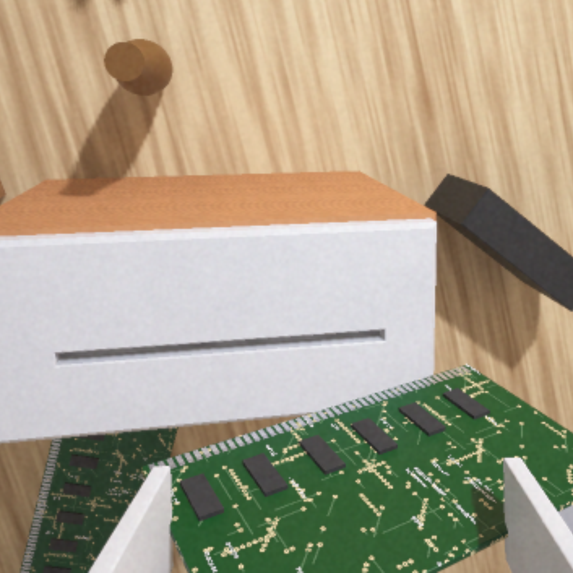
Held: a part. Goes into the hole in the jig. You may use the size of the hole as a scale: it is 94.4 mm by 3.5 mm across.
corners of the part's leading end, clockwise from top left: (151, 462), (460, 365), (460, 370), (152, 469)
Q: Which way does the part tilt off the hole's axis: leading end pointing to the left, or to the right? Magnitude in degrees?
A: 18° left
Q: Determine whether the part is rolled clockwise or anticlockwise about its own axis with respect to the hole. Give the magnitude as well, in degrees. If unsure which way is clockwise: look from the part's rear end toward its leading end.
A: 1° anticlockwise
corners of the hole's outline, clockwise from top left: (57, 353), (383, 330), (383, 341), (58, 365)
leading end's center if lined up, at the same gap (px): (231, 396)
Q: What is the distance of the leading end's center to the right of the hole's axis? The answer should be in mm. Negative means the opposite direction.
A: 21.9
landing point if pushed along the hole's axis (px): (307, 361)
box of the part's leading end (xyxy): [151, 365, 460, 469]
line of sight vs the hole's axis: 22°
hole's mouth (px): (227, 347)
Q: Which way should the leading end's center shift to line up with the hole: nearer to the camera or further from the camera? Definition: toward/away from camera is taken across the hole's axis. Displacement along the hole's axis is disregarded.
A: nearer
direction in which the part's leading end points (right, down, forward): [-0.50, -0.22, 0.84]
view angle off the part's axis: 43°
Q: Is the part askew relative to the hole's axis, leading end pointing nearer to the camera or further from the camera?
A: nearer
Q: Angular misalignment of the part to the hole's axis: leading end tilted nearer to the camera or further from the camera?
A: nearer
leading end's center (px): (325, 411)
